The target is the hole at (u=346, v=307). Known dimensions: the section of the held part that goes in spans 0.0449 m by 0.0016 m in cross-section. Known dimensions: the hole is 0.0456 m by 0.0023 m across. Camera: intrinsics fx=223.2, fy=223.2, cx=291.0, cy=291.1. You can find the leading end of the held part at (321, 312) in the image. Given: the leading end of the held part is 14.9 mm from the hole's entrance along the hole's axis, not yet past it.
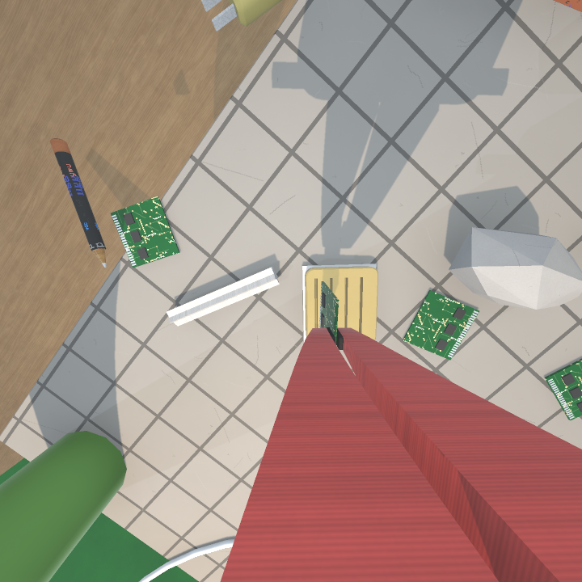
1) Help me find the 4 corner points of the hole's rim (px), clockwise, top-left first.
(344, 277), (347, 277), (347, 336), (344, 336)
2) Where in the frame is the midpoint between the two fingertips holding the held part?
(331, 332)
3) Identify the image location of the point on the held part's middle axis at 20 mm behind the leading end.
(326, 324)
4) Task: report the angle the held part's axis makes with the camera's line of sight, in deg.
23 degrees
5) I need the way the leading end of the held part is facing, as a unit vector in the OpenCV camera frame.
[-0.04, -0.26, 0.96]
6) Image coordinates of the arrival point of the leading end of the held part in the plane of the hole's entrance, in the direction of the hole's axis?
(318, 307)
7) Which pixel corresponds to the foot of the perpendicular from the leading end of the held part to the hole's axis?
(351, 312)
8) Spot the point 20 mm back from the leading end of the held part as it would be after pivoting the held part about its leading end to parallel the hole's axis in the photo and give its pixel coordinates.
(326, 321)
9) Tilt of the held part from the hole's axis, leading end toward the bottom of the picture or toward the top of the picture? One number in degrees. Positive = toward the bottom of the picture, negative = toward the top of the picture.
-6
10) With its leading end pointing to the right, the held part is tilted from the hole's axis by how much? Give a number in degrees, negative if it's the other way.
-1
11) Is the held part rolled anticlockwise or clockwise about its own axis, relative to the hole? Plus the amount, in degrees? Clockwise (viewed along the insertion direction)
Clockwise, 1 degree
